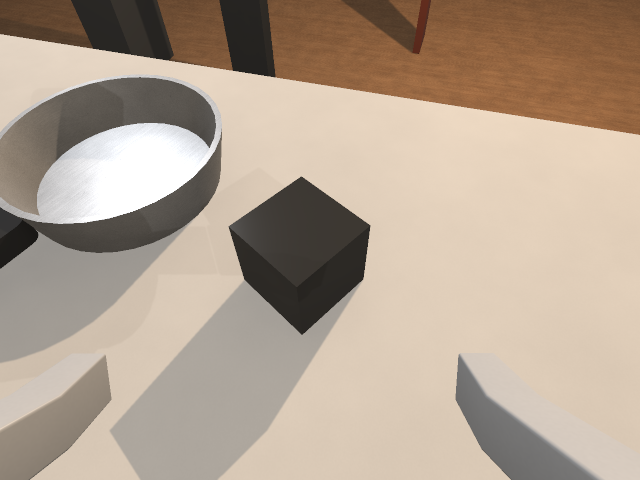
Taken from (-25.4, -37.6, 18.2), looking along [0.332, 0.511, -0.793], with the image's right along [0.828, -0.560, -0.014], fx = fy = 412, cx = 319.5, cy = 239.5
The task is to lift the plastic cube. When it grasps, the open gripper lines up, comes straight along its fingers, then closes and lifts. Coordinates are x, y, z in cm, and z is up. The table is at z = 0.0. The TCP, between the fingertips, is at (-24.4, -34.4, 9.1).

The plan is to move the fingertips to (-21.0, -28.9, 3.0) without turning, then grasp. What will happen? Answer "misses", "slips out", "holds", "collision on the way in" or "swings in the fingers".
slips out

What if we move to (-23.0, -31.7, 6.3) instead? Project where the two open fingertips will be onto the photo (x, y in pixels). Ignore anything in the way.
(162, 314) and (404, 314)

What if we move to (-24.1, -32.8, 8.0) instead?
(120, 334) and (412, 333)
